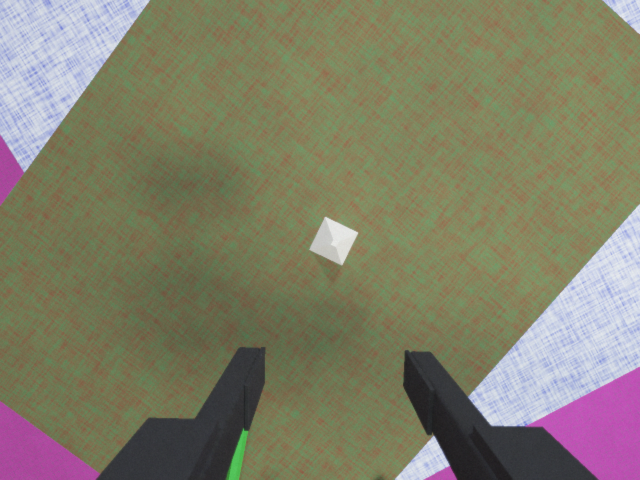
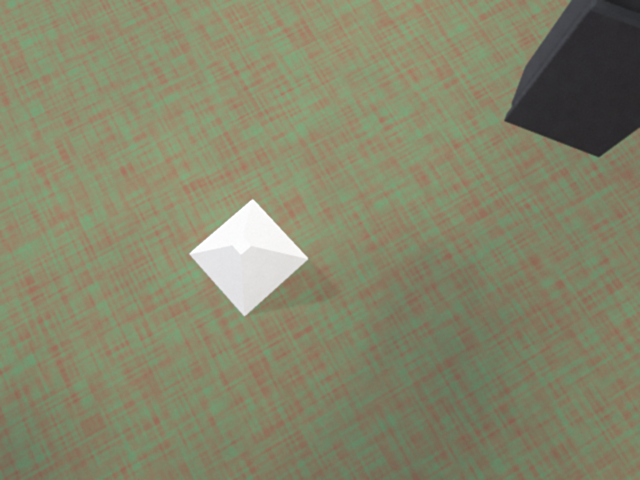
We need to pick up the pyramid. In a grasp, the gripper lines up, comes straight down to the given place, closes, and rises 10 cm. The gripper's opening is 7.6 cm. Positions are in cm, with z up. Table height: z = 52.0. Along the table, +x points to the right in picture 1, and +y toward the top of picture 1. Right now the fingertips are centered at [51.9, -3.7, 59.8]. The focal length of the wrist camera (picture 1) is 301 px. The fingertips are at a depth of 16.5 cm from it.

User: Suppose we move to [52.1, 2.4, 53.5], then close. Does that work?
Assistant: No
